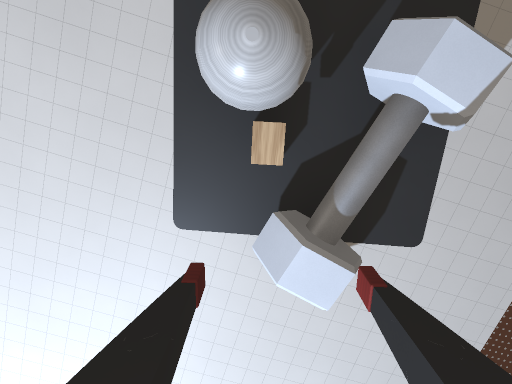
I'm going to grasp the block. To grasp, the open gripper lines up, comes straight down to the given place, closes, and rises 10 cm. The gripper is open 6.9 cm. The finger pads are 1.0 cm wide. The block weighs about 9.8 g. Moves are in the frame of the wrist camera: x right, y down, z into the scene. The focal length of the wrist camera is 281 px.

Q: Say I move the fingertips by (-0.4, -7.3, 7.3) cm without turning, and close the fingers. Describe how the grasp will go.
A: It's held firmly, and lifts cleanly.
